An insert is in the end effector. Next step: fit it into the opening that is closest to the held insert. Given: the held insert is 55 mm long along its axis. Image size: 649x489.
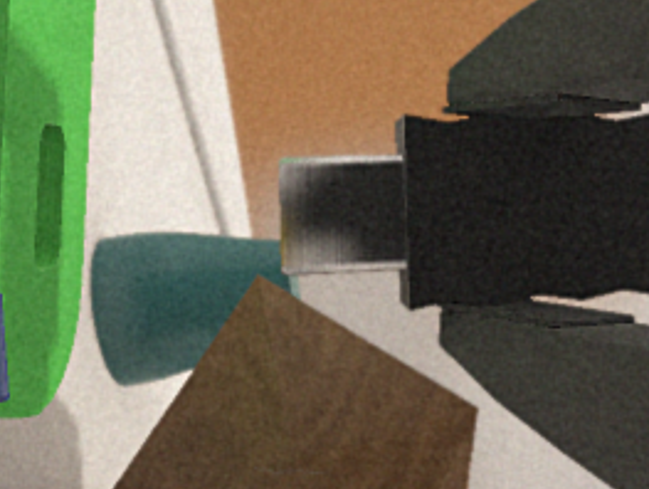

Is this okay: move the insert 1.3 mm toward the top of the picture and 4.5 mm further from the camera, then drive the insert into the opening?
Not yet. That move goes the wrong way. Swing the insert's back end 4° toward the bottom of the picture and 5° nearer to the camera, pivoting on its tip. Move the insert 1.3 mm toward the top of the picture and 4.5 mm nearer to the camera. Then push it straight in.

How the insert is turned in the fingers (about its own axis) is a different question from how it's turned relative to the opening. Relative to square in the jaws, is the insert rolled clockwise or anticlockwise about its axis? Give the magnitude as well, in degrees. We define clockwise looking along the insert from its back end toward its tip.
0°
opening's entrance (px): [50, 196]
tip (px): [280, 216]
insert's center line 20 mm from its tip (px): [466, 209]
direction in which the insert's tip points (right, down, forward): [-0.97, 0.02, -0.25]
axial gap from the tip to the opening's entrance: 21.4 mm
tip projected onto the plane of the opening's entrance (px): [64, 210]
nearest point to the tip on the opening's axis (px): [276, 203]
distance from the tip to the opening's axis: 4.7 mm
